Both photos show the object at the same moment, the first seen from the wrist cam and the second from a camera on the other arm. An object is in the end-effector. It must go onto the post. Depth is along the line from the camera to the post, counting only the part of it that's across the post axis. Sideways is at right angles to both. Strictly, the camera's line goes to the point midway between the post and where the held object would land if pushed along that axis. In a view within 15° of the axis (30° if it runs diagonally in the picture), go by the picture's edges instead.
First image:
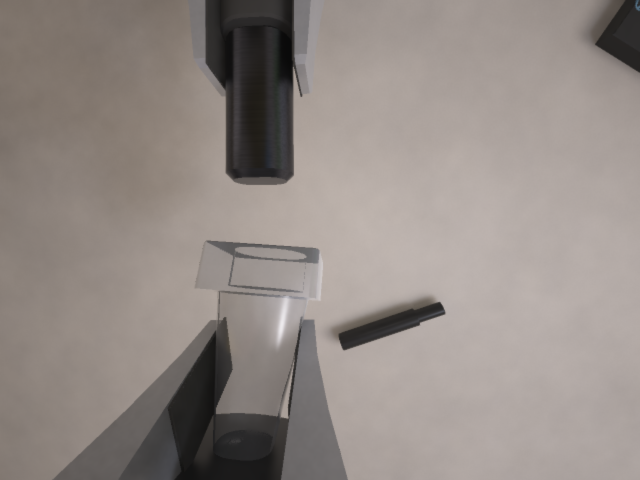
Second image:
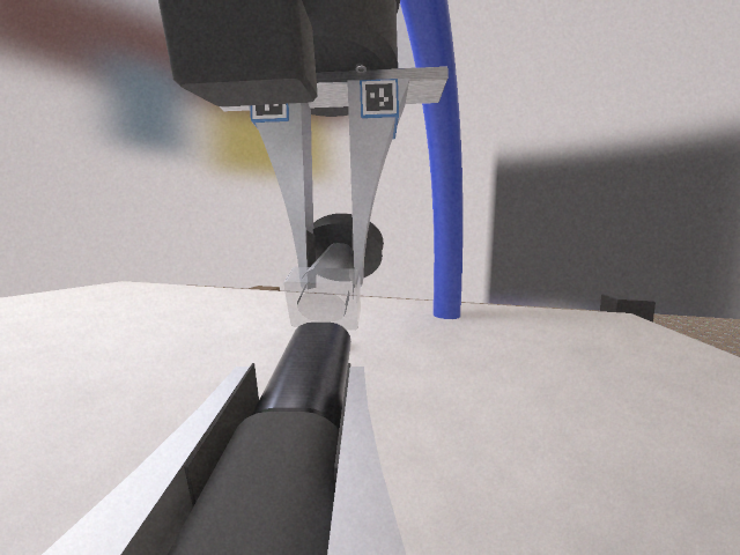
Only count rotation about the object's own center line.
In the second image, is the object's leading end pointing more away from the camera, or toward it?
toward

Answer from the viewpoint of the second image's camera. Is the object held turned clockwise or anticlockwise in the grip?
clockwise

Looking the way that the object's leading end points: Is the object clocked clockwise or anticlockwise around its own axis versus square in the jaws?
anticlockwise
